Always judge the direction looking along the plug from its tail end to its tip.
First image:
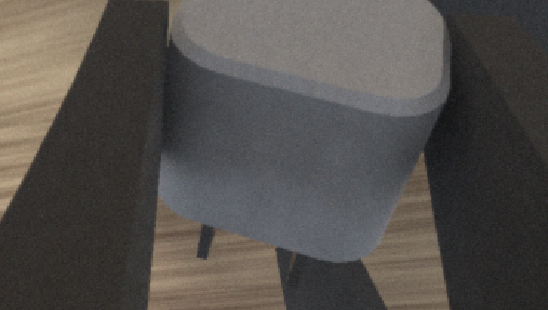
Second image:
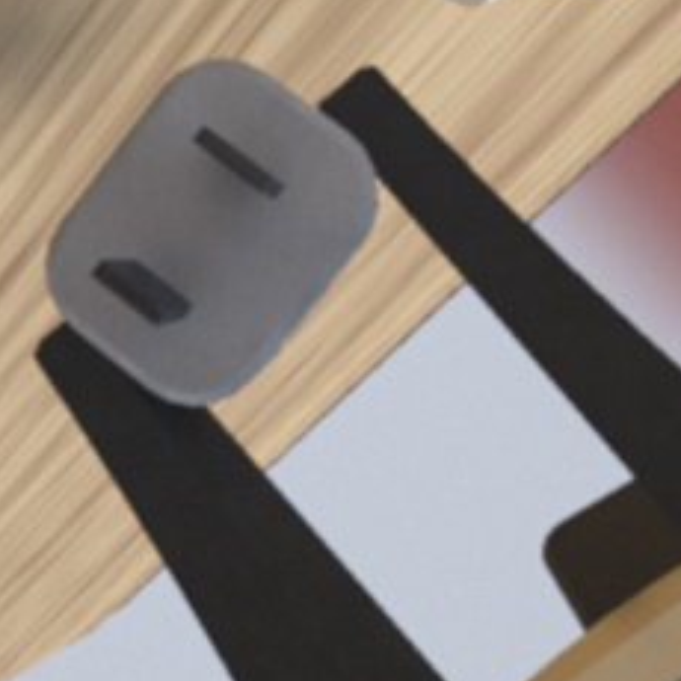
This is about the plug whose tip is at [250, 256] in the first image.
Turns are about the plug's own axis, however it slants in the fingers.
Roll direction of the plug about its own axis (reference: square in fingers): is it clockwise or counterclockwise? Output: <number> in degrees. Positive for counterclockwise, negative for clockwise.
-13
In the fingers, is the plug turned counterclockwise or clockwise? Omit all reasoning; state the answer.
clockwise
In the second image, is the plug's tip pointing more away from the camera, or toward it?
toward
